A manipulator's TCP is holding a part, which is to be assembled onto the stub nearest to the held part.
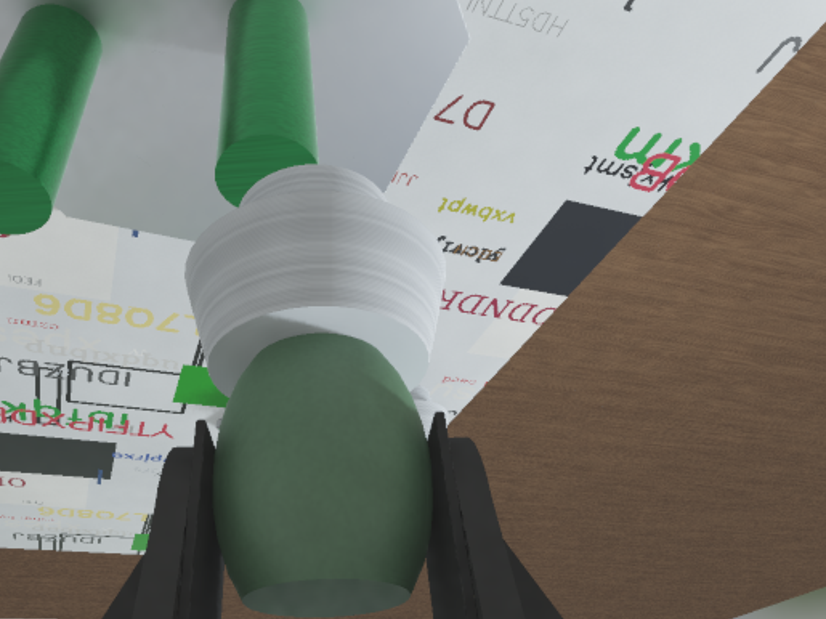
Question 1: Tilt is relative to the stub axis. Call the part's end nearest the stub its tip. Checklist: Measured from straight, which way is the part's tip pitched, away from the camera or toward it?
The tip is pitched 3° toward the camera.
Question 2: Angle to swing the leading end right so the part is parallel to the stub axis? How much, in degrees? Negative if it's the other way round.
-1
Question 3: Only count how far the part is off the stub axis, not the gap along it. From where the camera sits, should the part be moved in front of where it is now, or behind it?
behind
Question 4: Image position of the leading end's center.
x=313, y=220
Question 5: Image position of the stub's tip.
x=267, y=177
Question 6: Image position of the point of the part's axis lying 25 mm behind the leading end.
x=317, y=343
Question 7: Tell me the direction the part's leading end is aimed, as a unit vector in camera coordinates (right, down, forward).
[-0.03, -0.78, 0.63]
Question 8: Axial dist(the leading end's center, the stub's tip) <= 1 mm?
No
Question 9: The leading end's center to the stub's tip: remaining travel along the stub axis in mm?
23.7 mm
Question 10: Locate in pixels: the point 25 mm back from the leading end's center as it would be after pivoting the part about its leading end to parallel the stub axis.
x=321, y=339
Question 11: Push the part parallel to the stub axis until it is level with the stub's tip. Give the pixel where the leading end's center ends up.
x=308, y=135
